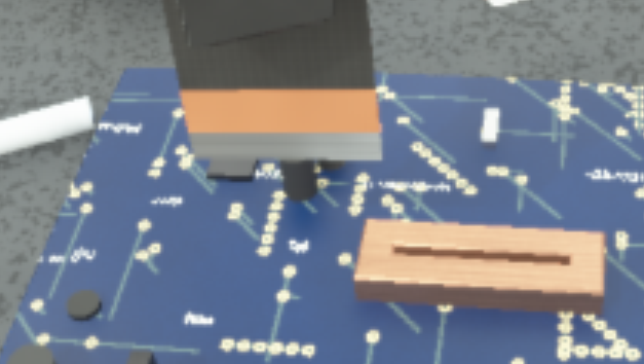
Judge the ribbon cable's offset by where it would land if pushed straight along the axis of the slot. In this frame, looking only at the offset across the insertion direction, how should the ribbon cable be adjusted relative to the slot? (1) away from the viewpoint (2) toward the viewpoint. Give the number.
1

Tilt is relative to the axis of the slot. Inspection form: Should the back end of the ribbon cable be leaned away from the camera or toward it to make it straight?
The back end should be leaned 8.5° toward the camera.

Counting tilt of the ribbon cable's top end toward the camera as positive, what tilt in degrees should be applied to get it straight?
8.5°

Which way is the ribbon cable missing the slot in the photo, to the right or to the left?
It's missing it to the left.

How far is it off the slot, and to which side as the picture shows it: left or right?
25 mm to the left

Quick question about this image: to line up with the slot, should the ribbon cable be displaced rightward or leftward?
It should be displaced rightward.
